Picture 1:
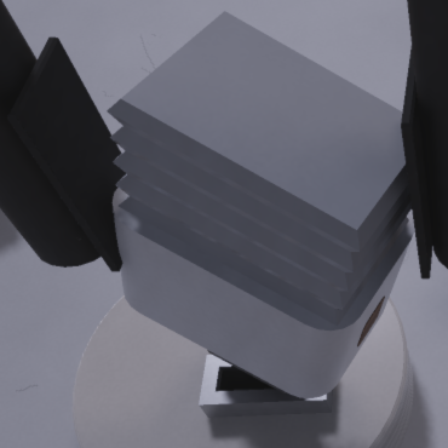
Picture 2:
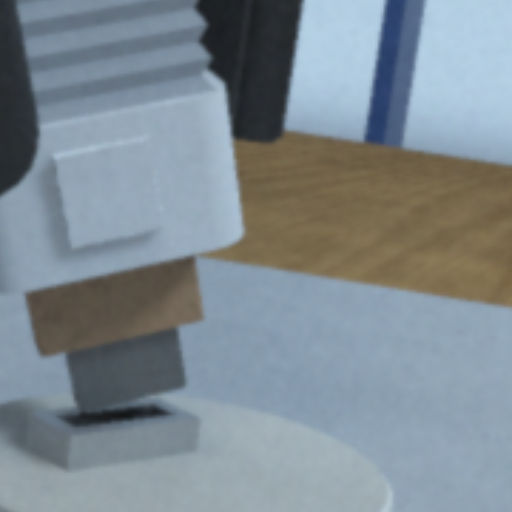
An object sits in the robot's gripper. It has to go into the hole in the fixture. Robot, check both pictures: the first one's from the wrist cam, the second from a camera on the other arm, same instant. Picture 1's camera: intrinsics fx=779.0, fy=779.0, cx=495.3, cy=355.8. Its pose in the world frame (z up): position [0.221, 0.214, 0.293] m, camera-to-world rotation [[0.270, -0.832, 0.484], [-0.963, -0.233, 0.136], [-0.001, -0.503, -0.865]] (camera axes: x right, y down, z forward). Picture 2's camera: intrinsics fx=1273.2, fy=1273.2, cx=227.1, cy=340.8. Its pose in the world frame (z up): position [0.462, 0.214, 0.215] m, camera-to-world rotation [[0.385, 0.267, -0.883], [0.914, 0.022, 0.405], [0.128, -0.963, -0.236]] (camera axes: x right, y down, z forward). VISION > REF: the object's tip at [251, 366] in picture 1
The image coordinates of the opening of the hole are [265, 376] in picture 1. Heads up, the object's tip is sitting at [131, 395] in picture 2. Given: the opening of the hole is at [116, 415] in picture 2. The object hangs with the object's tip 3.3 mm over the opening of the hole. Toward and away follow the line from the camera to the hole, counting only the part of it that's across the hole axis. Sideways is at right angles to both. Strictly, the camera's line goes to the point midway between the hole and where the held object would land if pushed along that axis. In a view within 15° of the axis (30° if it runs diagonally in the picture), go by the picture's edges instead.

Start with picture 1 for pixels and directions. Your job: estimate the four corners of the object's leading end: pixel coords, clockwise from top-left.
[219, 340], [293, 379], [284, 393], [209, 353]
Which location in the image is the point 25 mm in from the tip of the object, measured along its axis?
[261, 298]
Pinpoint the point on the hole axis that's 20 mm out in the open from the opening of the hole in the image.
[237, 323]
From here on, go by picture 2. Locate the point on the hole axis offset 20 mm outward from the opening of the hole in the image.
[130, 291]
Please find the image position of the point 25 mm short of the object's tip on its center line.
[104, 248]
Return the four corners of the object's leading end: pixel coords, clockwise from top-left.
[77, 403], [179, 378], [184, 388], [81, 413]
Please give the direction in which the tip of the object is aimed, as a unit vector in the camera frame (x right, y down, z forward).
[0.12, 0.89, 0.43]
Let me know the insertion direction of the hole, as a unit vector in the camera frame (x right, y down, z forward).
[-0.13, 0.96, 0.24]
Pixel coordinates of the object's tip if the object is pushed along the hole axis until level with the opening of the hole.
[128, 415]
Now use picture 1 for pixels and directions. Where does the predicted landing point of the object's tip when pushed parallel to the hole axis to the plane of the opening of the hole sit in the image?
[256, 374]
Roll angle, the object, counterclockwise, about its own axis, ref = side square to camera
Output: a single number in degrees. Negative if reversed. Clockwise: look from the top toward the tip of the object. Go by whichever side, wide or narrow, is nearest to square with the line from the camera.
-25
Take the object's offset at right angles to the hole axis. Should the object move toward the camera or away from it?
toward
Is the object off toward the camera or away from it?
away
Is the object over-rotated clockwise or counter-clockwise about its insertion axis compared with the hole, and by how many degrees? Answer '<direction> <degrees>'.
clockwise 25
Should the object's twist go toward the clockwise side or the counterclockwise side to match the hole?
counterclockwise
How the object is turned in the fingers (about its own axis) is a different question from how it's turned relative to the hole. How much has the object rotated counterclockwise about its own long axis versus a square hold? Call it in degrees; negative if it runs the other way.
-21
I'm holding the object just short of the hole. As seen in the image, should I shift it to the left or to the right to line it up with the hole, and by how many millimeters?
To the right, 1 mm
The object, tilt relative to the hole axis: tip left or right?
left
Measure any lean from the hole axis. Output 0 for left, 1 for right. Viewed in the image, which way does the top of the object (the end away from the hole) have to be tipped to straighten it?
0
